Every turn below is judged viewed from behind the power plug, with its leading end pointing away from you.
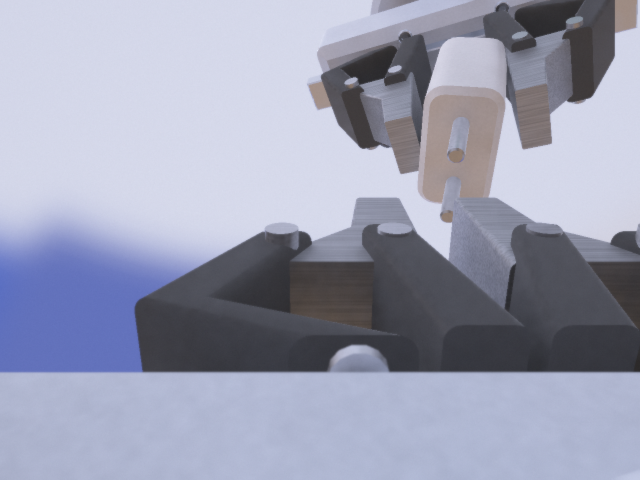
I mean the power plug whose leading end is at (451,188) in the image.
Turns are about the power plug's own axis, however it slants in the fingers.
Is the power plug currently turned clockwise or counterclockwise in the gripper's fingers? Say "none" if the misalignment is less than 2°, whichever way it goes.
counterclockwise
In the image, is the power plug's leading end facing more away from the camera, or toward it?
toward
